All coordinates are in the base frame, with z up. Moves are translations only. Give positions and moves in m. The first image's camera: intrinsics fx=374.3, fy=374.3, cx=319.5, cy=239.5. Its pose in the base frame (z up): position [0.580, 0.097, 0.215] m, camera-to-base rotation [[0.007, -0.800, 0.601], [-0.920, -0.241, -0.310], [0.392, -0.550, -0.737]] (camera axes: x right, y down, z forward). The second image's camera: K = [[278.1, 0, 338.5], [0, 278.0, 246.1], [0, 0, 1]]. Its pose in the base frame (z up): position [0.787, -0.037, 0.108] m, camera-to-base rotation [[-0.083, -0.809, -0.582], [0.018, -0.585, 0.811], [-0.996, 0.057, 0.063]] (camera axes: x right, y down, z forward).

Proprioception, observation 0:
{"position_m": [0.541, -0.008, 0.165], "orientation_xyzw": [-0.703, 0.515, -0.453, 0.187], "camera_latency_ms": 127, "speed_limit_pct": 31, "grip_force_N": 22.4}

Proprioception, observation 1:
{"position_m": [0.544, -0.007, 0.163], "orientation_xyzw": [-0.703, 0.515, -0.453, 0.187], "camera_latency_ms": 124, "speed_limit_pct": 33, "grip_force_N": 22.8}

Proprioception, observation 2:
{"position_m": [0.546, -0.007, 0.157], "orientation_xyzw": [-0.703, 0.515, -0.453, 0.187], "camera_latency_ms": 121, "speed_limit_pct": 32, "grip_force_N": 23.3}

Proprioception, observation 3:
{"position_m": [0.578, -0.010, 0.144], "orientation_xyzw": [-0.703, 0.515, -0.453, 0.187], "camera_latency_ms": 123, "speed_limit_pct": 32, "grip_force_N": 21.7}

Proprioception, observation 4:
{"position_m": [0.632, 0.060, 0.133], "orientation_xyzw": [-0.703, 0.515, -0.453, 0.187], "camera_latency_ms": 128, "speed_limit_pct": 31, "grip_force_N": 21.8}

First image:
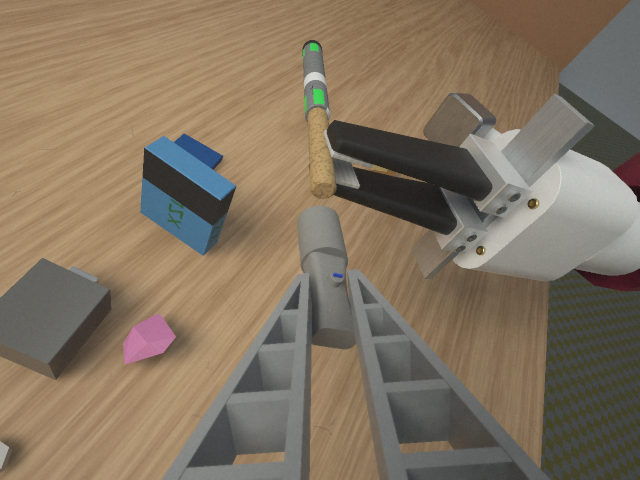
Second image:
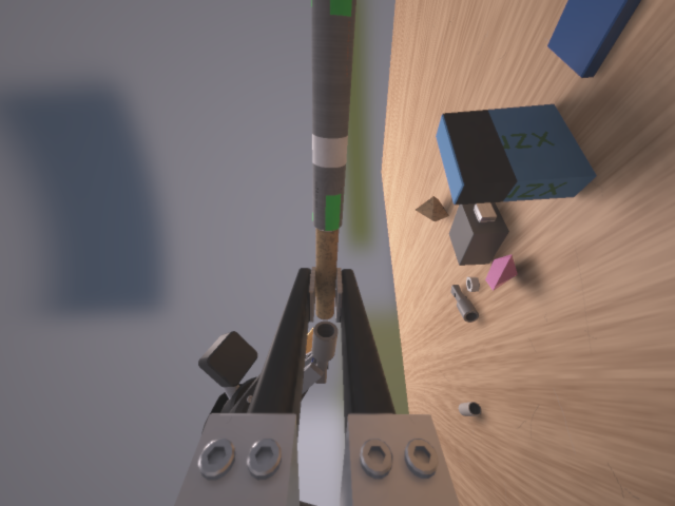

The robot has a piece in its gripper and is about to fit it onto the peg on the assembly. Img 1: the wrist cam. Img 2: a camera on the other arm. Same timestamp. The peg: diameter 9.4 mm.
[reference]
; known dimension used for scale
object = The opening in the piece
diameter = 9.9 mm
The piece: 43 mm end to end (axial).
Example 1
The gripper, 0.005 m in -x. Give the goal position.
[0.627, 0.060, 0.133]
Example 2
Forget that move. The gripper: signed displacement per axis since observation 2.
[0.086, 0.067, -0.024]
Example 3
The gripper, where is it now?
[0.632, 0.060, 0.133]
